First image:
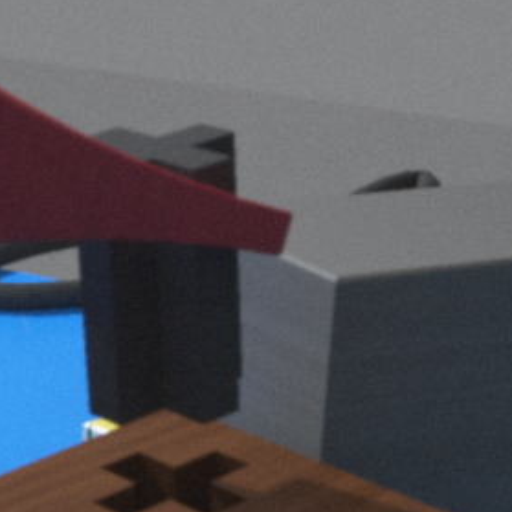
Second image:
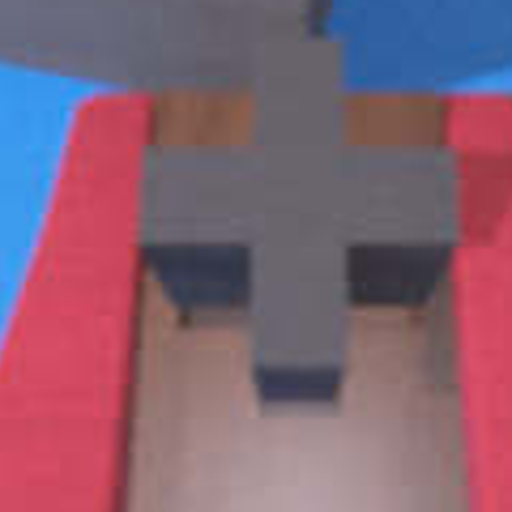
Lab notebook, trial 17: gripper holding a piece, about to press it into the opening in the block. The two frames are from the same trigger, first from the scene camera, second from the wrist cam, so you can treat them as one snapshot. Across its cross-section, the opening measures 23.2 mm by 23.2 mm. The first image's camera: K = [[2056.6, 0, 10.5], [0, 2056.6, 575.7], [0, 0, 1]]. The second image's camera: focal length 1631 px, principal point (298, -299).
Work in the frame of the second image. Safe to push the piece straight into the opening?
Yes. It's lined up and straight, so slide it straight in.

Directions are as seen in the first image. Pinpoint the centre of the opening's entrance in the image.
(172, 483)

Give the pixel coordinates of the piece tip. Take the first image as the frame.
(166, 395)

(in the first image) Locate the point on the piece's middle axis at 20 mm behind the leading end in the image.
(159, 257)

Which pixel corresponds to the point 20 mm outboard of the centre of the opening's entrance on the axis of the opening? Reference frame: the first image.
(165, 351)

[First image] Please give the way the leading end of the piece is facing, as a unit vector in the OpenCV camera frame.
[0.08, 0.88, 0.47]

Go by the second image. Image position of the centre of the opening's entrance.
(300, 286)

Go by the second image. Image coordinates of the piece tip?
(298, 267)

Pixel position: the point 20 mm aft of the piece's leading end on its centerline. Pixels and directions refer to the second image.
(298, 230)

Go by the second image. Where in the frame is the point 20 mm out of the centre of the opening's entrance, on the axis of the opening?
(300, 255)

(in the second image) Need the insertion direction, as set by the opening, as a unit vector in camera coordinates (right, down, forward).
[0.00, 0.45, 0.89]

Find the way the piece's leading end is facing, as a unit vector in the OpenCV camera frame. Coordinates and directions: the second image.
[0.00, 0.45, 0.89]

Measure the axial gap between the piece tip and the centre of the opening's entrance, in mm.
13.4 mm

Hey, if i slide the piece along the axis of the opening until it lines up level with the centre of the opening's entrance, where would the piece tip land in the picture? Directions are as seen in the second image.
(298, 287)

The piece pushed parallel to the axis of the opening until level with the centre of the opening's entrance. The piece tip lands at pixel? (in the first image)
(171, 483)
